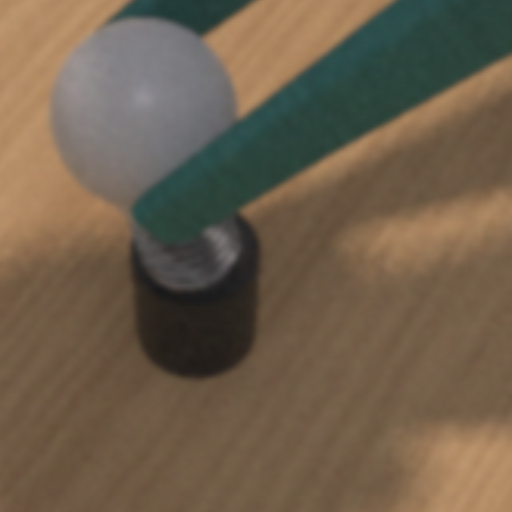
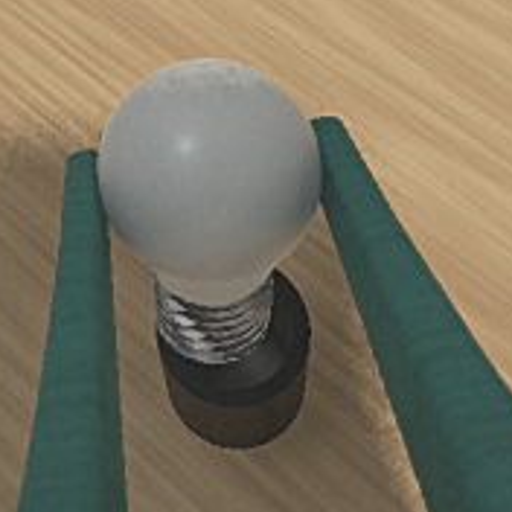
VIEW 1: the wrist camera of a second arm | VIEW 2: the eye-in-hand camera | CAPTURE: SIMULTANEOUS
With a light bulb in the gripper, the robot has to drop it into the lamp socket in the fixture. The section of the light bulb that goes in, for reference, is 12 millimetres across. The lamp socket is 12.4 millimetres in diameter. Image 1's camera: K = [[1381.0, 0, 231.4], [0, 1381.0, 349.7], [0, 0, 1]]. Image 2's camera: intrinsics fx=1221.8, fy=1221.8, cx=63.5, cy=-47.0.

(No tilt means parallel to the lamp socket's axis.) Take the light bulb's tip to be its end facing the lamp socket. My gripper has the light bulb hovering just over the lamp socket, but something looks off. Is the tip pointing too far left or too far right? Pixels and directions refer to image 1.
Too far right.

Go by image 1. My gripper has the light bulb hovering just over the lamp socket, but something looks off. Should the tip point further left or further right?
Further left.

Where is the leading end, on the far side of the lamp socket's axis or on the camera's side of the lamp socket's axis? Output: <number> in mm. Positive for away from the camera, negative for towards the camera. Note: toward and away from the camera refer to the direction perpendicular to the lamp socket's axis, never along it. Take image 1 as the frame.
-2.0

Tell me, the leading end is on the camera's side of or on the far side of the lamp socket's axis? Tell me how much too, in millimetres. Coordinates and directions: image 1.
camera's side, 2.0 mm

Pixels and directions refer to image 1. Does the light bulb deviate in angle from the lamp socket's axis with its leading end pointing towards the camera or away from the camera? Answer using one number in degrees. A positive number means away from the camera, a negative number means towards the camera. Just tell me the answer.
0.4

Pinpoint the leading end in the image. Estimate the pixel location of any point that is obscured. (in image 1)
[192, 250]

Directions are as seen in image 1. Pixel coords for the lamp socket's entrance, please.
[195, 250]

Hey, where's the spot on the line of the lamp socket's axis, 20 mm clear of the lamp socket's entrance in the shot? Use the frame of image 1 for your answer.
[192, 143]

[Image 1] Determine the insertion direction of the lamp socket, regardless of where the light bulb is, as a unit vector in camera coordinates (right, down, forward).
[-0.01, 0.52, 0.85]

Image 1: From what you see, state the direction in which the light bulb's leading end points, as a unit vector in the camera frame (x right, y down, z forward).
[0.18, 0.50, 0.84]

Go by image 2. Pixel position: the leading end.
[212, 312]

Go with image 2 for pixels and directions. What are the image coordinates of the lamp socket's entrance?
[232, 328]

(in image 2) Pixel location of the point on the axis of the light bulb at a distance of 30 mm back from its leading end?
[207, 133]

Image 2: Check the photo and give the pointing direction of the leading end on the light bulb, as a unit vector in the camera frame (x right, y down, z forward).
[0.10, 0.71, 0.69]

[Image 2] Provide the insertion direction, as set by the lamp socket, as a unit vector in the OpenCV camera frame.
[0.13, 0.57, 0.81]

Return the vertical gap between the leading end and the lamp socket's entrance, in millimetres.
2.9 mm

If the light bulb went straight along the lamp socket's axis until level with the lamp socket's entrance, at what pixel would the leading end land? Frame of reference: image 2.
[213, 322]

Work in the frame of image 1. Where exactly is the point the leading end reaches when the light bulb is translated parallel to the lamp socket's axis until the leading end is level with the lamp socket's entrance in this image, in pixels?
[192, 264]

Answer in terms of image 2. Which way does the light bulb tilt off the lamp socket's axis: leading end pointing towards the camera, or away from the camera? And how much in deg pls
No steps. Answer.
towards, 10.7°

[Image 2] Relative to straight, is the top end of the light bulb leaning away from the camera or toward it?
It leans 10.7 degrees away from the camera.
